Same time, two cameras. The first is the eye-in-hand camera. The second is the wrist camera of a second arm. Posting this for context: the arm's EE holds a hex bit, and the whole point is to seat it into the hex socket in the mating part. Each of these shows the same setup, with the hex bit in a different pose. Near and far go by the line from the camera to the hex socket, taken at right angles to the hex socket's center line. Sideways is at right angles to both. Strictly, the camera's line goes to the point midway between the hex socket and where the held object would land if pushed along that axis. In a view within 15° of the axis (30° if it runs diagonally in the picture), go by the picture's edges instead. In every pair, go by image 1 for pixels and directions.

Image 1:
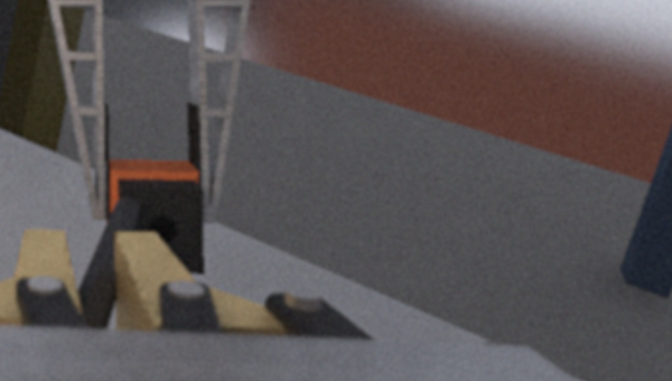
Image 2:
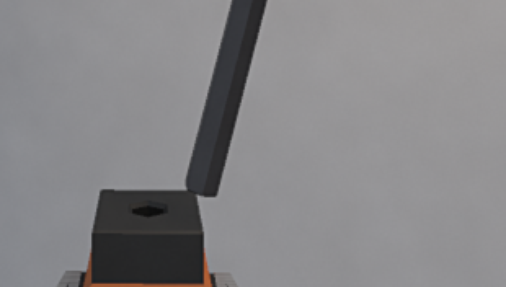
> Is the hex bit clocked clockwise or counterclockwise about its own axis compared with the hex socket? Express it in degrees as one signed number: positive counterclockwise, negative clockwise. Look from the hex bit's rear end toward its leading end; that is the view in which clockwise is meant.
0
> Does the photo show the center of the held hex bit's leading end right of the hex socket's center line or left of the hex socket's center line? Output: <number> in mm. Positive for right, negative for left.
-4.6
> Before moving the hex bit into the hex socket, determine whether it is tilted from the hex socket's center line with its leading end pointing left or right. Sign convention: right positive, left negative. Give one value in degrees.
12
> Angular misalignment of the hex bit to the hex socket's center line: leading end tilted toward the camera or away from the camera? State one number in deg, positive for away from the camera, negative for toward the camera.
8
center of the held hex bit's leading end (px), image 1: (128, 208)
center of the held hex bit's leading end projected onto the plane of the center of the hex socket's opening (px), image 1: (125, 201)

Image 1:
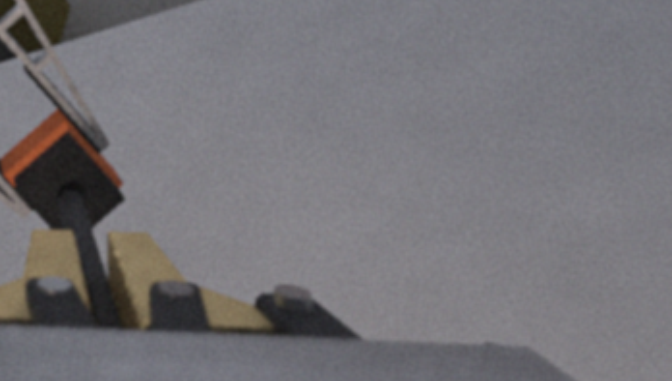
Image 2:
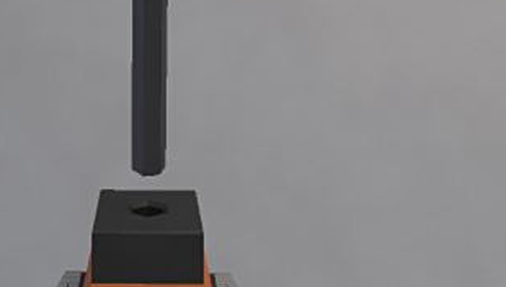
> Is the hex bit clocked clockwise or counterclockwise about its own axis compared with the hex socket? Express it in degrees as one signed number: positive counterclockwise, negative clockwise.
-19
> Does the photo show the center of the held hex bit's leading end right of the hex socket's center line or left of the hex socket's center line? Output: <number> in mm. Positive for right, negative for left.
-0.8
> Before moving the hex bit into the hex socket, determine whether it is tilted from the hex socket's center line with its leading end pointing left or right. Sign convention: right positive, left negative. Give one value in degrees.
3
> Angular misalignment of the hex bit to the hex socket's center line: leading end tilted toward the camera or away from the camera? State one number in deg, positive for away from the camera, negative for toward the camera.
8
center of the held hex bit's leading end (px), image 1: (70, 201)
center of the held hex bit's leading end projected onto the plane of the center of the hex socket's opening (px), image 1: (64, 188)

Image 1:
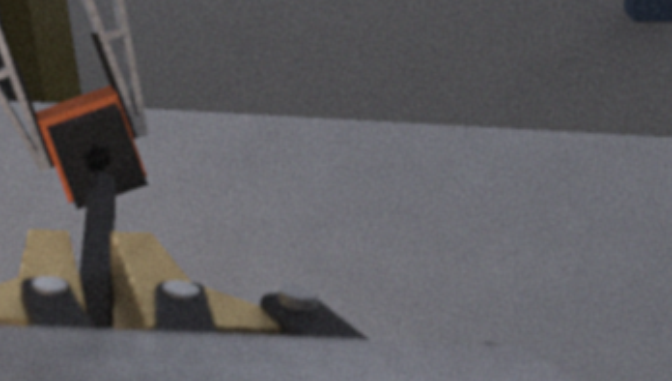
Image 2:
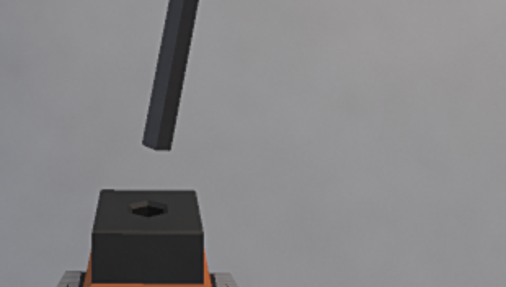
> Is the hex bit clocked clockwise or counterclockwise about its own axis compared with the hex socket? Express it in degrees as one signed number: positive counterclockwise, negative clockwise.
-4
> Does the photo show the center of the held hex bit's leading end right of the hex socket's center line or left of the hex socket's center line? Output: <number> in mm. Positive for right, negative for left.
-1.7
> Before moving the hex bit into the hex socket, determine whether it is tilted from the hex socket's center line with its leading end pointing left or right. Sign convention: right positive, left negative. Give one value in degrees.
11
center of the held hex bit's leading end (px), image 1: (102, 183)
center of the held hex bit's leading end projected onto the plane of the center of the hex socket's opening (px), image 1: (95, 169)

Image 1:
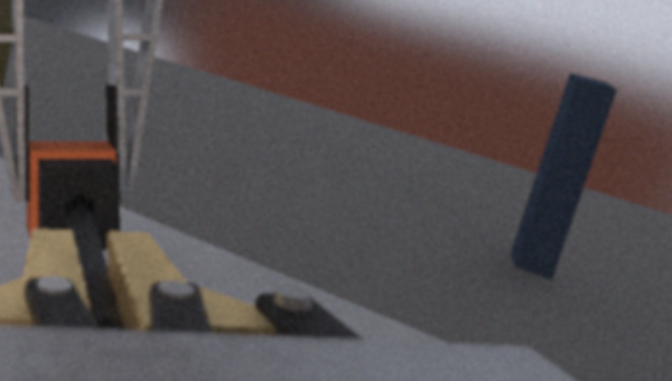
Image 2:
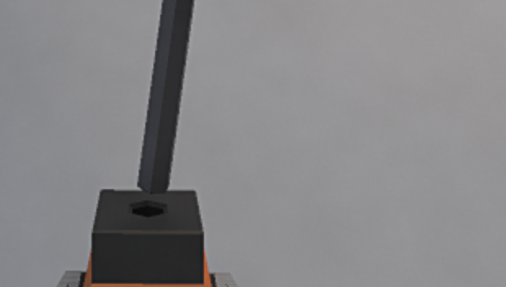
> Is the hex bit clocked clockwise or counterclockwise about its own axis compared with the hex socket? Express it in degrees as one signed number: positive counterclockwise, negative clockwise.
-11
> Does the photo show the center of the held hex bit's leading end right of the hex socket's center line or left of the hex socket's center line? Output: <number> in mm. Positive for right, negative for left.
-1.4
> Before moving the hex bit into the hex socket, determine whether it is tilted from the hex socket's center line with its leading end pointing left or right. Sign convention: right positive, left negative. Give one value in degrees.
4
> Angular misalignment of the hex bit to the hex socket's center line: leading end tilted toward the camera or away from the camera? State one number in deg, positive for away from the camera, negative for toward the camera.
8
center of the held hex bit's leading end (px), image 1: (80, 219)
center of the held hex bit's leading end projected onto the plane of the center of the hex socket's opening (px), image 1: (77, 214)
